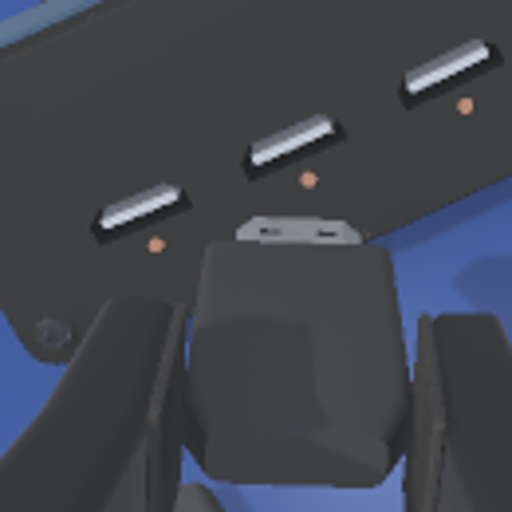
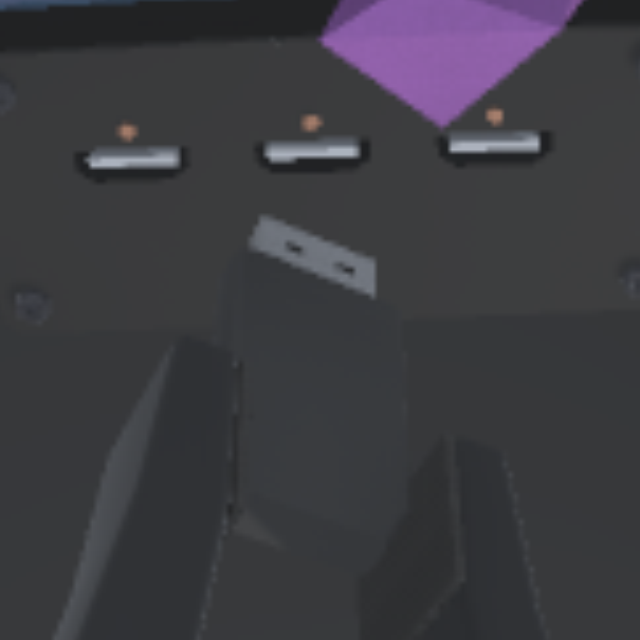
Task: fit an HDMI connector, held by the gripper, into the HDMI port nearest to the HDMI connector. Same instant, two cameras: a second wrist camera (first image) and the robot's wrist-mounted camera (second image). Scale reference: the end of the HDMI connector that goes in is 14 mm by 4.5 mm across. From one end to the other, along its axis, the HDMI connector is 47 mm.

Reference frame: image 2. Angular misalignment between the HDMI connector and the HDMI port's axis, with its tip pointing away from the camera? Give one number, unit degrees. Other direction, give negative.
2

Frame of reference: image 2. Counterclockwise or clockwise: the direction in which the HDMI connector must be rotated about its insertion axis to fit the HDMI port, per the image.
counterclockwise

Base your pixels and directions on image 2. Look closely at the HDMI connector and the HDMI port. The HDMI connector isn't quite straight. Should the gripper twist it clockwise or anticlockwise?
anticlockwise

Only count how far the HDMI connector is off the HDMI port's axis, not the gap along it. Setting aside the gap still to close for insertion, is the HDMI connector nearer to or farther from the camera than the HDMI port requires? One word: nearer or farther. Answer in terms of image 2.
nearer

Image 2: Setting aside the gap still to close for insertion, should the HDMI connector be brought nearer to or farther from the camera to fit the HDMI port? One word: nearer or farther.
farther

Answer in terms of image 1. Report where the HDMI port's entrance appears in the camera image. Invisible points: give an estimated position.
(291, 146)

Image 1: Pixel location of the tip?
(297, 235)

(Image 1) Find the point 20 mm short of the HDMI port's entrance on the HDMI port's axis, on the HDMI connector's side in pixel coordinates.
(286, 201)

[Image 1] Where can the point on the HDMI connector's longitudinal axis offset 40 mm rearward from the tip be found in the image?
(296, 419)

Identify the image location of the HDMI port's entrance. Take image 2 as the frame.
(313, 156)

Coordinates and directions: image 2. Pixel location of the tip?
(310, 252)

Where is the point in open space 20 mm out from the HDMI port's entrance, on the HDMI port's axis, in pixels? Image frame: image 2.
(313, 249)

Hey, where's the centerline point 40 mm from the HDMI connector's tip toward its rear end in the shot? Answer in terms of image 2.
(306, 485)

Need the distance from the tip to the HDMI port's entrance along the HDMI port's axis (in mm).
24.4 mm

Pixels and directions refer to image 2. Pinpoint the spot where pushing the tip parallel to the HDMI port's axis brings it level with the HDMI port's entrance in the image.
(310, 137)

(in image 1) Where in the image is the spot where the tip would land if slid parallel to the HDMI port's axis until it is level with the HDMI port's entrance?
(302, 163)
